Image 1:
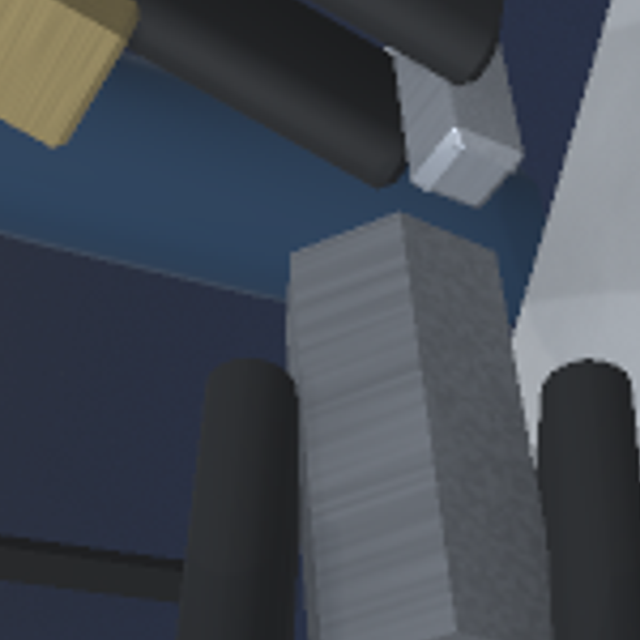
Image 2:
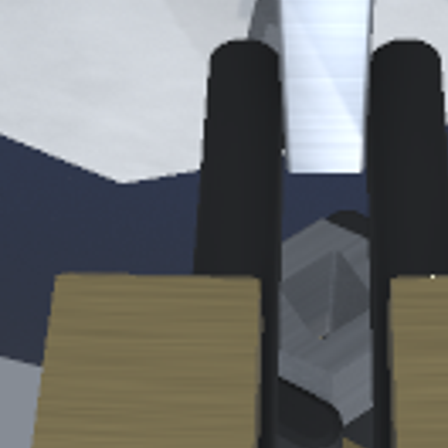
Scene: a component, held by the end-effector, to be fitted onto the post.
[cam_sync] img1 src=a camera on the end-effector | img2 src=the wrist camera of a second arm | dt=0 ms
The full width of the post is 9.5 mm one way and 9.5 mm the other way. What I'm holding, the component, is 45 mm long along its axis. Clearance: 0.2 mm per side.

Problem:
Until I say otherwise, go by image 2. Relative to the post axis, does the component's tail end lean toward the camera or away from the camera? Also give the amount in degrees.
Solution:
away, 1°
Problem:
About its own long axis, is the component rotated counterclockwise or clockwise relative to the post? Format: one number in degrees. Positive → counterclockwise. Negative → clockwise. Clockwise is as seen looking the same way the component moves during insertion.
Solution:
-34
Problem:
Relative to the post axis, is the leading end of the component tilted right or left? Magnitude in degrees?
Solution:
right, 1°
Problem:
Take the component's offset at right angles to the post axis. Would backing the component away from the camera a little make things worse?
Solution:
No
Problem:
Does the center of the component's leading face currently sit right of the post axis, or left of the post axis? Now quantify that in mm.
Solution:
right, 0.3 mm
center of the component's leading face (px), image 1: (388,289)
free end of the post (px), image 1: (469,178)
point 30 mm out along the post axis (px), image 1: (505,390)
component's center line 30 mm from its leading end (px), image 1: (420,550)
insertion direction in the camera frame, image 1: [-0.10, -0.70, 0.70]
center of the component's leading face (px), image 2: (327,294)
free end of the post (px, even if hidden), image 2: (325,143)
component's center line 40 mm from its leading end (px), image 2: (322,364)
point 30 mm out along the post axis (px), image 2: (325,228)
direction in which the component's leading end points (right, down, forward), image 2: [0.01, -0.56, -0.83]
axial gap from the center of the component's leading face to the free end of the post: 21.9 mm
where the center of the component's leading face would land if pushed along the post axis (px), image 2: (327,238)
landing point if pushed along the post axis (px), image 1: (371,138)
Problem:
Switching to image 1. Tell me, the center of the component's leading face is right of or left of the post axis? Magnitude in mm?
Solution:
left, 9.9 mm
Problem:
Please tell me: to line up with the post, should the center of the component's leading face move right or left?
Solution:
right
